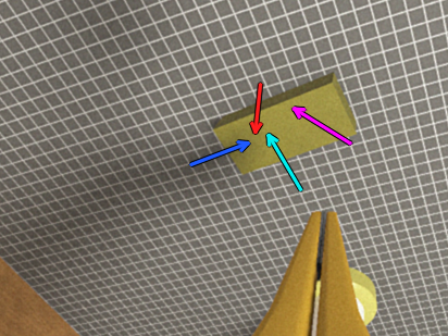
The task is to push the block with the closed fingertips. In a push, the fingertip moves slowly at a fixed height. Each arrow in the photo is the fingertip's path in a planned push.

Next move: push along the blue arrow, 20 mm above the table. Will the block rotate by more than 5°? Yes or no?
No
